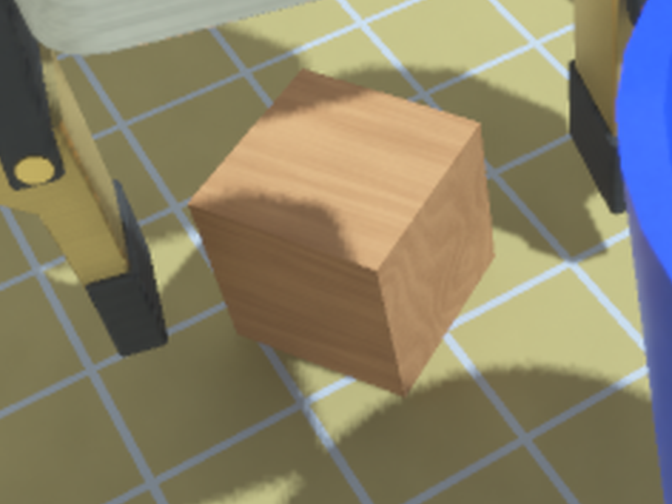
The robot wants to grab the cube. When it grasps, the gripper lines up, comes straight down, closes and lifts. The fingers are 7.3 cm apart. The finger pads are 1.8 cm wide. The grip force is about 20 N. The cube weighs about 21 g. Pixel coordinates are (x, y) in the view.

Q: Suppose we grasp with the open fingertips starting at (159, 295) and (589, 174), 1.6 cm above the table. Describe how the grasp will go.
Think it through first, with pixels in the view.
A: Way in: clear.
The fingers overlap it by 1.7 cm from their tips.
Width at the pads: 4.6 cm
Once gripped, the pads press on it head-on.
Weight: about 21 g
Center of mass: (353, 232), 0.1 cm horizontally from the middle of where it's gripped
The pads can hold that.
Answer: It's held firmly, and lifts cleanly.
